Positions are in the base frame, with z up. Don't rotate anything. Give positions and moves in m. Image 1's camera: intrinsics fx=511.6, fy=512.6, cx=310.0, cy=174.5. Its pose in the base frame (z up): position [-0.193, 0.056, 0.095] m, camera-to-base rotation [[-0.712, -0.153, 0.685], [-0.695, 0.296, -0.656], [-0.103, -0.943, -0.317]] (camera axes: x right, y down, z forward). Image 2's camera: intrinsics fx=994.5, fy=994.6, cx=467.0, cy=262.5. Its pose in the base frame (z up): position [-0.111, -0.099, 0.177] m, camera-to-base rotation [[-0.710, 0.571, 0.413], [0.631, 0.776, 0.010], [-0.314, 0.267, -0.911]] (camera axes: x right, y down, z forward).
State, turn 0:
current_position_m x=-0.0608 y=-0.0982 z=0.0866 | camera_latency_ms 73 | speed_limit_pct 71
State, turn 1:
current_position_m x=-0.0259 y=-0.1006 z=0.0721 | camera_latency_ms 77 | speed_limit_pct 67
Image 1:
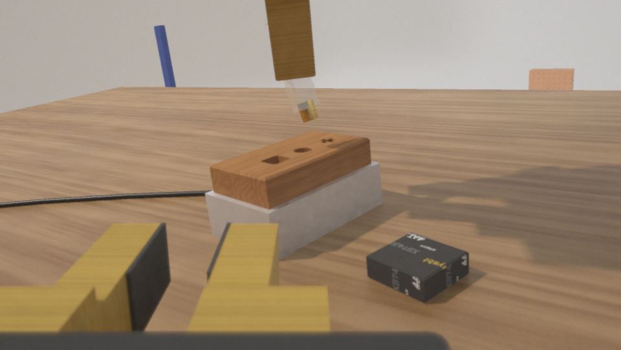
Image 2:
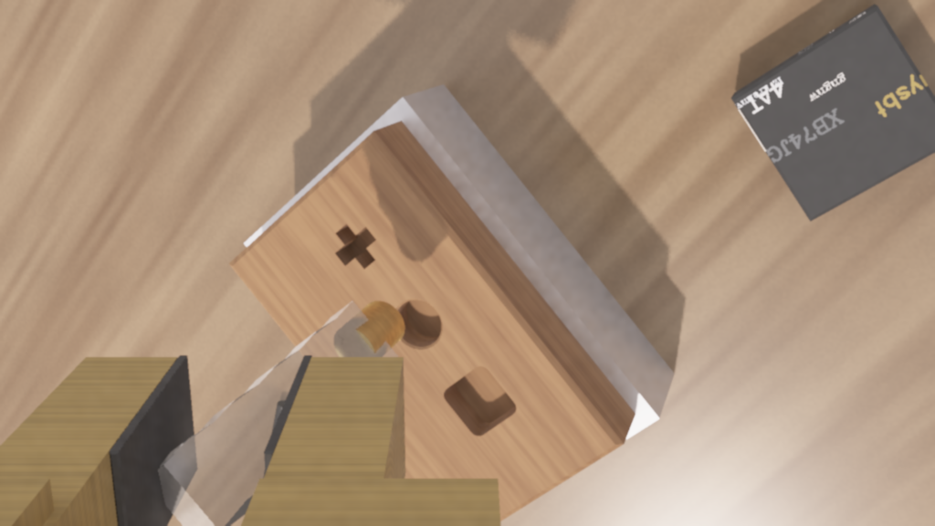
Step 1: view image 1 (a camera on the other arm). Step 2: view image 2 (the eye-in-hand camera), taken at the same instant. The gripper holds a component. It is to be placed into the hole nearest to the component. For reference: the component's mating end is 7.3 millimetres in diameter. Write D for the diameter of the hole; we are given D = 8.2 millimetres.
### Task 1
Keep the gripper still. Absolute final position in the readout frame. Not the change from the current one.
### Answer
x=-0.0259 y=-0.1006 z=0.0721
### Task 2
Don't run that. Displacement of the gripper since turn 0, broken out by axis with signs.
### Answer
x=0.0349 y=-0.0024 z=-0.0145
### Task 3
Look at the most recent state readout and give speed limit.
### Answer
67%
